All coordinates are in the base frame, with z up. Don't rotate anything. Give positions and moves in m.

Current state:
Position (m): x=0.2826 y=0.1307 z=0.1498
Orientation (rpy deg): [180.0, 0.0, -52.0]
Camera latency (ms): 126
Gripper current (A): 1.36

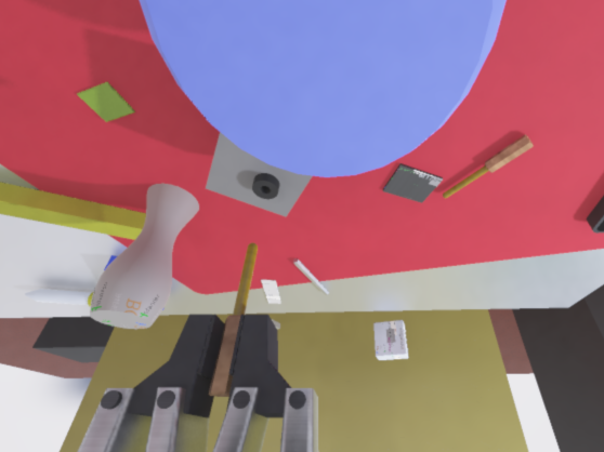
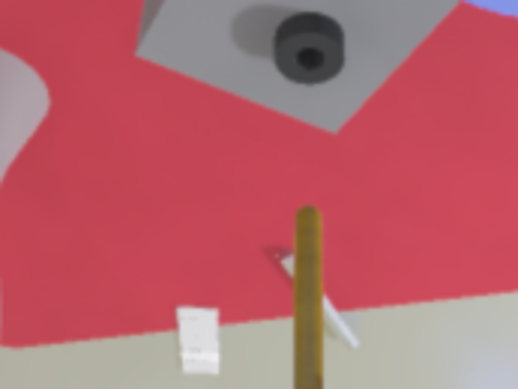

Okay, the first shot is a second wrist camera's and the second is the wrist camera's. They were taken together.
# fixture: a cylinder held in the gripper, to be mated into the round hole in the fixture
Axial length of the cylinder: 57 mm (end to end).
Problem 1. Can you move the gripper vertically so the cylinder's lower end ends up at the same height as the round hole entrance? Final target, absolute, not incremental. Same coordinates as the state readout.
x=0.2826 y=0.1307 z=0.1185
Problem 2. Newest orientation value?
[180.0, 0.0, -52.0]
